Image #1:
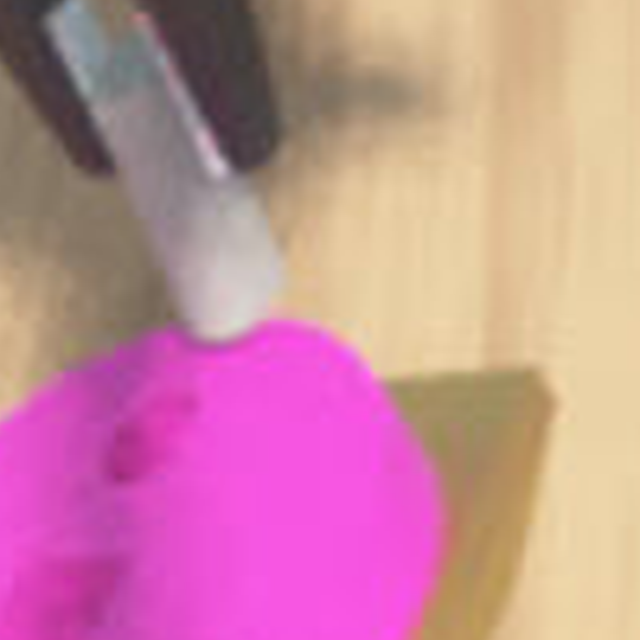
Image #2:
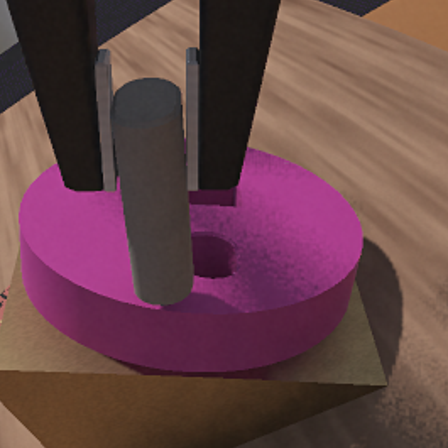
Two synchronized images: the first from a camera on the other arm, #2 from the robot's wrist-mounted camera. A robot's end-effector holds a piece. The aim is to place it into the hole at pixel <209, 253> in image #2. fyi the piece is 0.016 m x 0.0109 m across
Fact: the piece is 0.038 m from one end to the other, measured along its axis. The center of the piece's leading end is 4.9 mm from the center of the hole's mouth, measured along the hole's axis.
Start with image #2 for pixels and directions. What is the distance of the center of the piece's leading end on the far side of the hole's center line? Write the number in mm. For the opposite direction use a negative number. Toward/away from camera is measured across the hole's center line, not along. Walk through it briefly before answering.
Image #2: leading end at [164, 279], hole at [209, 253]
Image #1: leading end at [239, 305], hole at [146, 434]
Let g be the gap along the axis, d the offset away from image #2's camera, and s the offset to the right in image #2
s ≈ -8.2 mm
In image #2 it looks -5.6 mm out along the axis: 0.84 g + 0.54 d + 0.02 s = -5.6
In image #1 it looks 6.3 mm out along the axis: 0.84 g - 0.32 d + 0.43 s = 6.3
Solving: g = 4.9 mm, d = -17.7 mm
Answer: -17.7
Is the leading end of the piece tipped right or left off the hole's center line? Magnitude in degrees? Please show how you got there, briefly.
Leading end at [164, 279]
30 mm back along its center line: [150, 141]
If it were straight, that would be at [175, 131]
The difference has a component of 23.5 px left
At about 6.14 px/mm, that's 23.5 / 6.14 = 3.8 mm
Its rear end leans asin(3.8 / 30) = 7° that way, so its leading end points right
Answer: 7° right
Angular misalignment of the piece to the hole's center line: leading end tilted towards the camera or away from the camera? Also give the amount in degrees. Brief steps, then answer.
If it were straight, the piece would be seen about 55° from end-on
It's seen about 49° from end-on
Its rear end leans 55 - 49 = 6° towards the camera, so its leading end points away from the camera
Answer: 6° away
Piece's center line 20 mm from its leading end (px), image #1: [187, 178]
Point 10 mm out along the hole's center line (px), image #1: [106, 379]
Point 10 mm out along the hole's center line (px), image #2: [213, 212]
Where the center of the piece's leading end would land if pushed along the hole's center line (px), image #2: [162, 300]
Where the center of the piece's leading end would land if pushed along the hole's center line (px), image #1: [257, 332]
